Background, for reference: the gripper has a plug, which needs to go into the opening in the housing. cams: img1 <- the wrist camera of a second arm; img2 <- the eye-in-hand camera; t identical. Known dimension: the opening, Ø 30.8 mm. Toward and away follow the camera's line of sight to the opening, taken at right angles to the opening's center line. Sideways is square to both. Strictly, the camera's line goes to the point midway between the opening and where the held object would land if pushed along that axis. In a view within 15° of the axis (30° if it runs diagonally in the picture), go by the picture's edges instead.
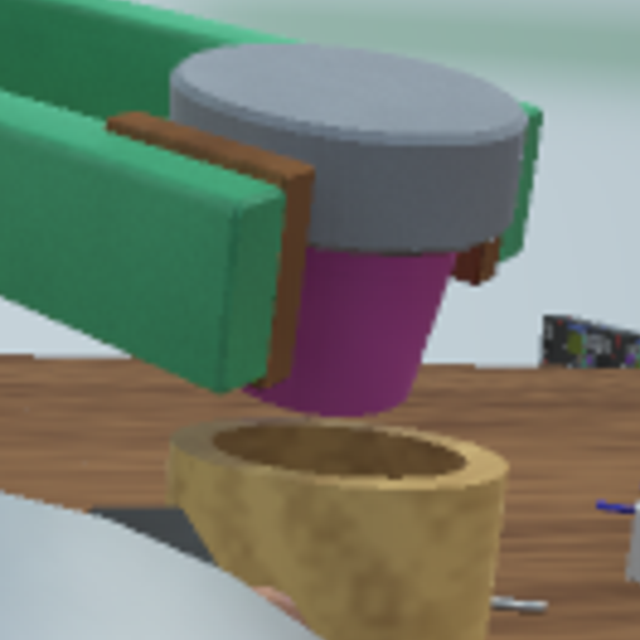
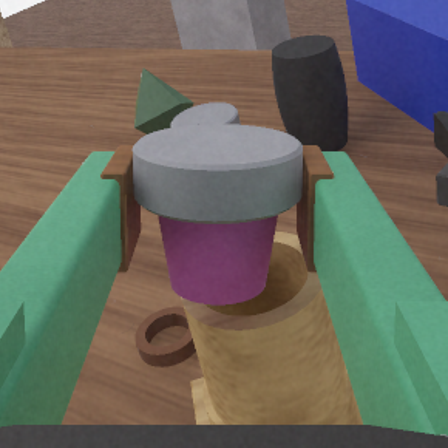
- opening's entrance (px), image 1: (339, 449)
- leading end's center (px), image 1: (316, 371)
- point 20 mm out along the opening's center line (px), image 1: (352, 278)
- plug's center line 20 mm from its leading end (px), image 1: (336, 219)
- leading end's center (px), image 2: (218, 281)
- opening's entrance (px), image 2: (252, 275)
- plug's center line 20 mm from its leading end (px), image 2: (218, 206)
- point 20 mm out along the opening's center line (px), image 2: (237, 214)
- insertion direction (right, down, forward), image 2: [0.21, 0.91, 0.35]
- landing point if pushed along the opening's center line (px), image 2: (224, 304)
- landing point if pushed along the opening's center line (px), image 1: (312, 429)
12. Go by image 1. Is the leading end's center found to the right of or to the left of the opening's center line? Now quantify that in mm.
3.5 mm left
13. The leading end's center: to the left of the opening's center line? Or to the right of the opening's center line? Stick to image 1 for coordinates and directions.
left
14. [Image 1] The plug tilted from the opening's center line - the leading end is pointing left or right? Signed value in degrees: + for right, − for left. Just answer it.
-4
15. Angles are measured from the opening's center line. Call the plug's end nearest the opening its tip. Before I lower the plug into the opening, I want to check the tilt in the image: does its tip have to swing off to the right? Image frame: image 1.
Yes
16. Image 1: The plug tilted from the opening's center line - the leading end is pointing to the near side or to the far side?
far side
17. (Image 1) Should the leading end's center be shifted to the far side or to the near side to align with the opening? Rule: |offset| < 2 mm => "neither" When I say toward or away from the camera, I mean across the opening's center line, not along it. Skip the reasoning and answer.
near side
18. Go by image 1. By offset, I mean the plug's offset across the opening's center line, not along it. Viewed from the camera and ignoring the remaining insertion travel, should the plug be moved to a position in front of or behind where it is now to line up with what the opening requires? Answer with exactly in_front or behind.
in_front
